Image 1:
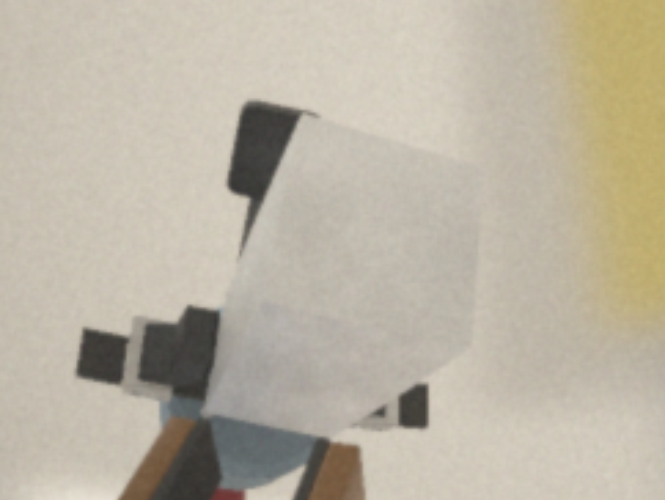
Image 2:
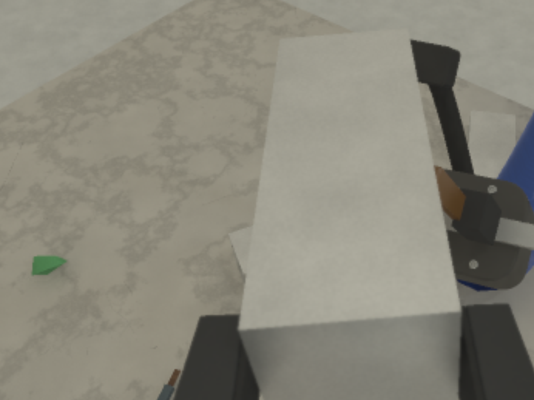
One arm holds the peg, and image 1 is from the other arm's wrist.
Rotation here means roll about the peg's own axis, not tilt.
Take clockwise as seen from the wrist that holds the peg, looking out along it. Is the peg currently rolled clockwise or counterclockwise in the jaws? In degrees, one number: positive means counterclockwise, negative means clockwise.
+4

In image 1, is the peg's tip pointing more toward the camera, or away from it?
toward

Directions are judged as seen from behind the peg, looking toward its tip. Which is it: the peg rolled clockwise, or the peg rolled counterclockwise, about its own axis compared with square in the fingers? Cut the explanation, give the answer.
counterclockwise
